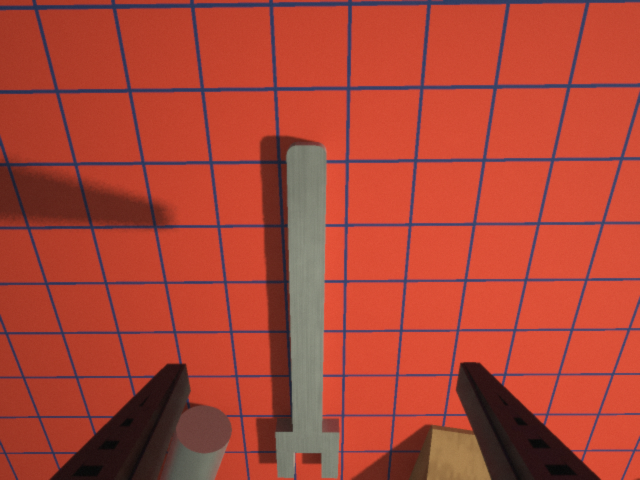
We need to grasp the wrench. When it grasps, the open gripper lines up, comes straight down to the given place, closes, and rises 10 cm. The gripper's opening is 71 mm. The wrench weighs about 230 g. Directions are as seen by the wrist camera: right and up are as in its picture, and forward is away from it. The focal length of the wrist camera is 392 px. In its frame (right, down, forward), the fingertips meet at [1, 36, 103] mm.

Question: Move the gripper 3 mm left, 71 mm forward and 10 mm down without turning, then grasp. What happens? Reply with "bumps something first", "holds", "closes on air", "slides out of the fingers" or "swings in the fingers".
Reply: closes on air

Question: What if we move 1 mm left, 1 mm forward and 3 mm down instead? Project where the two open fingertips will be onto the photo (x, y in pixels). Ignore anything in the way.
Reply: [186, 388] and [452, 387]

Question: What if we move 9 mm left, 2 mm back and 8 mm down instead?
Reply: [153, 409] and [426, 408]
